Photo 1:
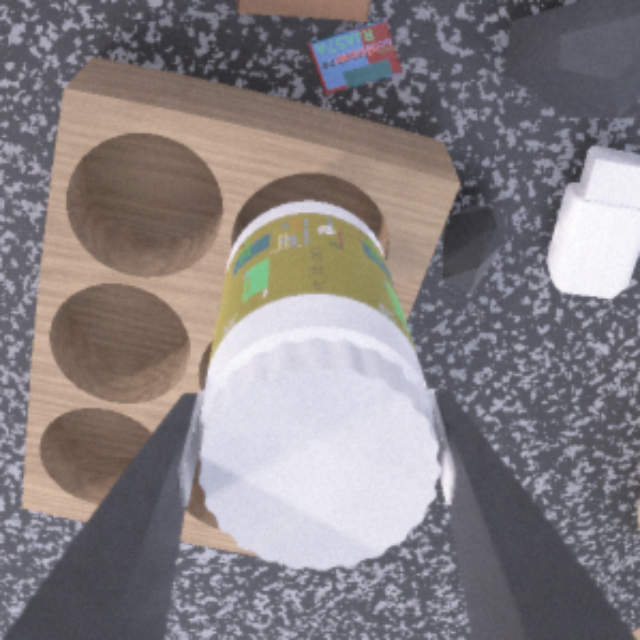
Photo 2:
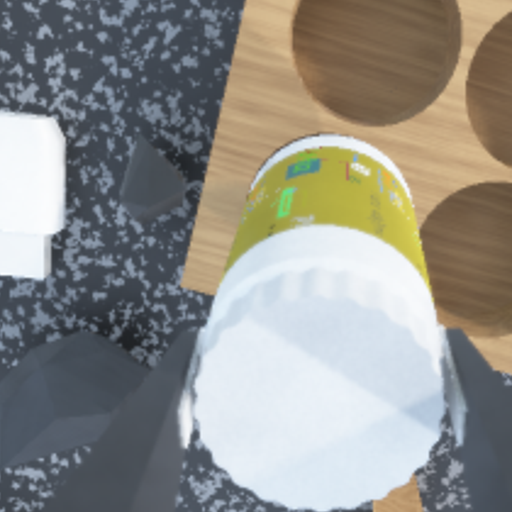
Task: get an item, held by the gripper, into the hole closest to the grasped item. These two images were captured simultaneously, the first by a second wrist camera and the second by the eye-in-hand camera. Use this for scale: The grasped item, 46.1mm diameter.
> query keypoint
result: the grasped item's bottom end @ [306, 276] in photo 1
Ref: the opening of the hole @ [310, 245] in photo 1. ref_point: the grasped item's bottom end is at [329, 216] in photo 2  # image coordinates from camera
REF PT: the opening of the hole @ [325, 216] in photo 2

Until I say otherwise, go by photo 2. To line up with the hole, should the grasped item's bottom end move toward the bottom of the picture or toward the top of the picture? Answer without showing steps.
down
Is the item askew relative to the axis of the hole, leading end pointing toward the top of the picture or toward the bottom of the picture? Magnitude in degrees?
9° up
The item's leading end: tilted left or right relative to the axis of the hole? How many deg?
2° right
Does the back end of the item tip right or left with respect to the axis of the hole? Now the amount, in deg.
2° left
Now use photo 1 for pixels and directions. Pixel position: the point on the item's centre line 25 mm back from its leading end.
[309, 309]
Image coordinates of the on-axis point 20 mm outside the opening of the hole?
[309, 278]
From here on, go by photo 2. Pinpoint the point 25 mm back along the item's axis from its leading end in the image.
[327, 248]
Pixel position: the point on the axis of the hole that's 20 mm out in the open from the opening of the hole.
[326, 229]
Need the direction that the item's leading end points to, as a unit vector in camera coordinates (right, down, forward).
[0.03, -0.47, 0.88]
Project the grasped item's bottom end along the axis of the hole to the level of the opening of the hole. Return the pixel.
[328, 208]
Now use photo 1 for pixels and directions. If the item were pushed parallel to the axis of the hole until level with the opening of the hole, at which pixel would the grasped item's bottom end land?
[307, 253]
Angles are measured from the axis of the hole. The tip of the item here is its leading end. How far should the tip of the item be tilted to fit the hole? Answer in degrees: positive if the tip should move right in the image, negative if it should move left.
+2°
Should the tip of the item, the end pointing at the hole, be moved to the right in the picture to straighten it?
Yes
